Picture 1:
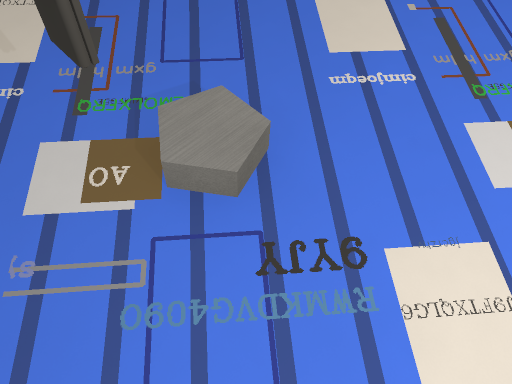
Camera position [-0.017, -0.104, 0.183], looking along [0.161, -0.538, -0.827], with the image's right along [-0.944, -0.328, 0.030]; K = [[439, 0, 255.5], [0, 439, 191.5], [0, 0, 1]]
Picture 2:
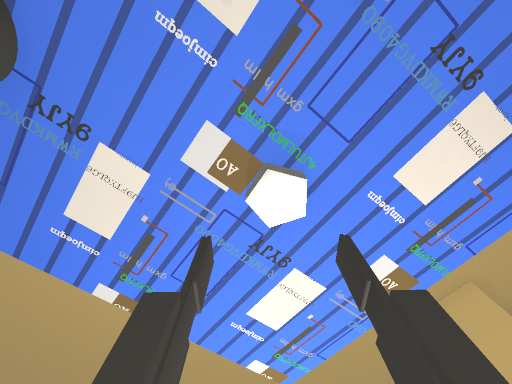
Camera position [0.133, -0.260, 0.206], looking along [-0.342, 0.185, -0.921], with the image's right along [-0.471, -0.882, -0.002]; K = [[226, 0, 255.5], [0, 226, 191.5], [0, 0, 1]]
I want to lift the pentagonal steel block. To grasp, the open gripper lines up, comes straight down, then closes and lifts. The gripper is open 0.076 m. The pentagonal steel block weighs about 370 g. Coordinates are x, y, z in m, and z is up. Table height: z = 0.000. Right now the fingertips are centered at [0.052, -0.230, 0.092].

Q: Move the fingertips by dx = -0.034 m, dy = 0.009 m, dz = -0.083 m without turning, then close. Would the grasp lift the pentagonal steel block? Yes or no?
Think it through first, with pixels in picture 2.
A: Open fingertips: [238, 225] and [313, 224]
Their height above the table: 0.010 m
Way in: clear.
The fingers overlap it by 0.012 m from their tips.
They meet a corner or a slope.
That's too steep for friction to hold.
Answer: No
